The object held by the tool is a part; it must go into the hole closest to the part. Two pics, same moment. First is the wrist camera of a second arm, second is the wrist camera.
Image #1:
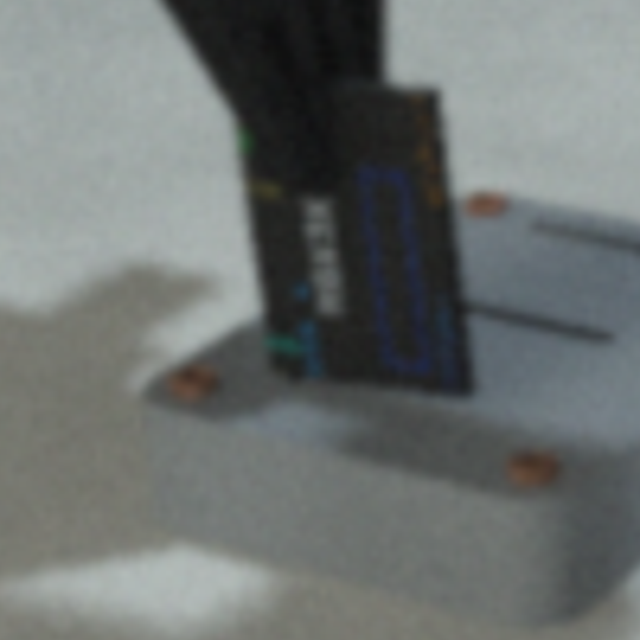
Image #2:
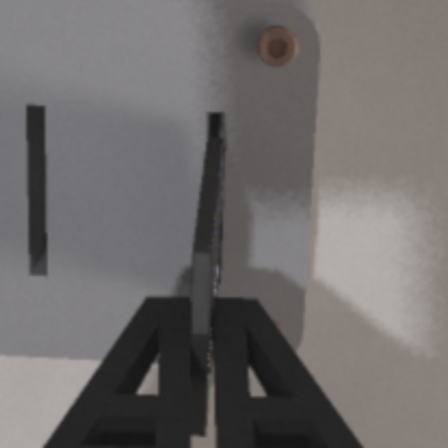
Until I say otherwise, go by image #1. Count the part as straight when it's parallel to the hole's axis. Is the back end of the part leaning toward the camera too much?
No

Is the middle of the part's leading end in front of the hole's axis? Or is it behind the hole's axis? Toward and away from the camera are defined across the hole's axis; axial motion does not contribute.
behind

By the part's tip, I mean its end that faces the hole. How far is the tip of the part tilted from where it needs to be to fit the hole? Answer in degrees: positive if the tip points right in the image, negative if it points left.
+4°

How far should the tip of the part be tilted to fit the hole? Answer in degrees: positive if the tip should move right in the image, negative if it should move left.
-4°
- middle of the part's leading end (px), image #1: [372, 384]
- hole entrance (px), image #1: [391, 400]
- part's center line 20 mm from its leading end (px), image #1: [347, 198]
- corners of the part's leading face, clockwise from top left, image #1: [271, 374], [283, 366], [476, 394], [465, 402]
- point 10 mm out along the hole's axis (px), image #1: [387, 310]
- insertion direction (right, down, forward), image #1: [0.00, 0.89, 0.45]
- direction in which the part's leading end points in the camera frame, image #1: [0.08, 0.91, 0.41]
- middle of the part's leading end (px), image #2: [212, 219]
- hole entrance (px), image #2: [214, 200]
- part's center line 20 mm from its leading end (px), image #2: [204, 294]
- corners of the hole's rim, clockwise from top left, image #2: [207, 111], [226, 112], [220, 284], [201, 283]
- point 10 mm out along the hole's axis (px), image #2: [210, 227]
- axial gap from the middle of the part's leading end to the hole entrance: 1.3 mm
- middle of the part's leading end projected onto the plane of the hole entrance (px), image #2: [212, 216]
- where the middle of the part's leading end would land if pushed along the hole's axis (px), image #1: [372, 395]
